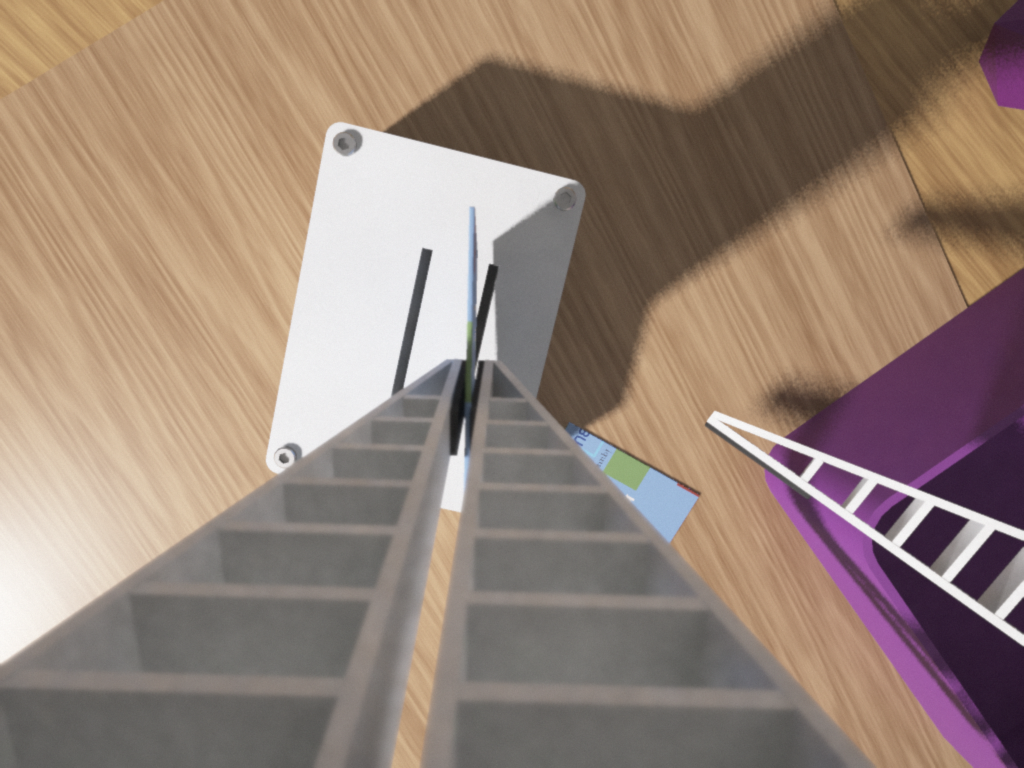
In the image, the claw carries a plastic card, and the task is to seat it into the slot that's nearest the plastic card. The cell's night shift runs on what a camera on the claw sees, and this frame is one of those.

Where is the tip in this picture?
(474, 350)

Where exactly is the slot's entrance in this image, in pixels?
(472, 361)

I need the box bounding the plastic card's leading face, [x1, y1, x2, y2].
[470, 257, 477, 442]

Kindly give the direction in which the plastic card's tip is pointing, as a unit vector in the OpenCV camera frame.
[-0.04, -0.11, 0.99]

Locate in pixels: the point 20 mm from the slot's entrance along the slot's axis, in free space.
(470, 371)

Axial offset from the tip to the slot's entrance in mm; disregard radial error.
Hard to tell when looking along the axis: probably 0 to 12 mm. A side view would settle it.

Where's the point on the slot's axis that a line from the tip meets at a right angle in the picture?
(471, 364)

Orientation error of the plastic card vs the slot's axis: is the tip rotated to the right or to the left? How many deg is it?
1° left

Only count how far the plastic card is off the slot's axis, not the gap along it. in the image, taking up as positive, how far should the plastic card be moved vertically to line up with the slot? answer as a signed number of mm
-3.7 mm

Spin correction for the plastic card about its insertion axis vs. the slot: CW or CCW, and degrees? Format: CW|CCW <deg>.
CW 12

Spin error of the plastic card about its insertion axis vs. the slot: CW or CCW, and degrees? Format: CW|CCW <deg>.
CCW 12

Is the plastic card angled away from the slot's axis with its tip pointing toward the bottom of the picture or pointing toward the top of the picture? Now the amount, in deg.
3° down
